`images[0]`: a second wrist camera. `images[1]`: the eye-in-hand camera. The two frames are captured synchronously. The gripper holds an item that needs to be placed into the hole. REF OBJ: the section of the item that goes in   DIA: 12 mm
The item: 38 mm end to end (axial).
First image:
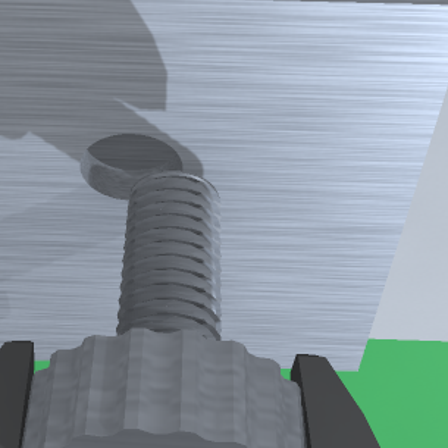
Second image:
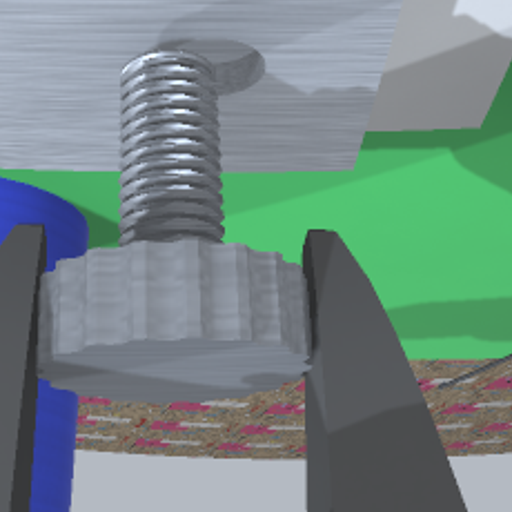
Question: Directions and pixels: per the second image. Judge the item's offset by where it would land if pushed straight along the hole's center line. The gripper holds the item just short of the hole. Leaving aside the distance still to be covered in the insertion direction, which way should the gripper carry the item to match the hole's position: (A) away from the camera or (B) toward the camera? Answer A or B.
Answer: A

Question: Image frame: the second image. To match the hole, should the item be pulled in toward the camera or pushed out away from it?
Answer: Pushed out

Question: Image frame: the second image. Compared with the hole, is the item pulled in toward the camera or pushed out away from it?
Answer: Pulled in

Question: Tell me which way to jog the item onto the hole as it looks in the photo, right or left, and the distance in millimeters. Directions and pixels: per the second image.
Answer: Right, 5.6 millimeters

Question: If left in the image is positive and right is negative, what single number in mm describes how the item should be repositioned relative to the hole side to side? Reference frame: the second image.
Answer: -5.6 mm

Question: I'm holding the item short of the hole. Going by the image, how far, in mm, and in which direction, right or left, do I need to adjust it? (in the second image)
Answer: 5.6 mm, right

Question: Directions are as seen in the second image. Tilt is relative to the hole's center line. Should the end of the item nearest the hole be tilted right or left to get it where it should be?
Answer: right
